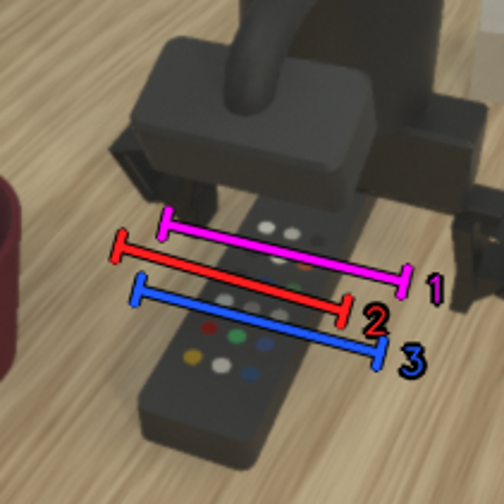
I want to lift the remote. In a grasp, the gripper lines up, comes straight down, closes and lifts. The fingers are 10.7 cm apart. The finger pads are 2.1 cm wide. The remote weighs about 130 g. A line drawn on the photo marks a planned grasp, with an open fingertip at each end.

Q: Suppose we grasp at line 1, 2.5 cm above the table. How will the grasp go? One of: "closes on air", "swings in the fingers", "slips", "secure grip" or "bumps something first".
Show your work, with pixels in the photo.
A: Open fingertips: [165, 223] and [404, 281]
Way in: clear.
Between the pads: nothing. They close 0.6 cm short of it.
Answer: closes on air
